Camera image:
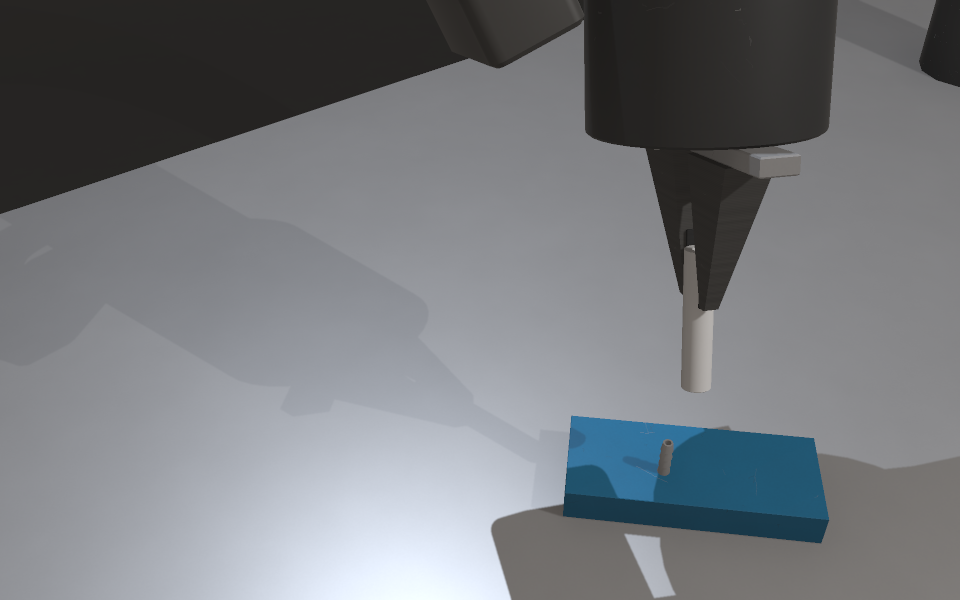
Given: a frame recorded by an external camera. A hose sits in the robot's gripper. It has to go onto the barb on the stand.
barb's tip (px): (668, 442)
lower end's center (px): (695, 387)
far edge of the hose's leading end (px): (697, 381)
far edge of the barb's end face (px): (668, 439)
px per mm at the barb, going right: 2.7
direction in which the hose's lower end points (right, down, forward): [0.05, 0.94, 0.32]
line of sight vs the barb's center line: 44°
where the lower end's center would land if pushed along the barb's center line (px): (685, 446)

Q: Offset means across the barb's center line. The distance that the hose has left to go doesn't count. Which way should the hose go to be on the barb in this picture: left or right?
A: left

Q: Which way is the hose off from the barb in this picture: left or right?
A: right

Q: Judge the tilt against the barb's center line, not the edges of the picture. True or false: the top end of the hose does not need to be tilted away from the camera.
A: True

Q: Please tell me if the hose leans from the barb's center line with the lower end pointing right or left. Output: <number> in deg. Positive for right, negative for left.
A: 8

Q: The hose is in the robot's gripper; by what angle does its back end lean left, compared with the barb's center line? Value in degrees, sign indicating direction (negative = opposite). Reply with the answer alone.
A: 8
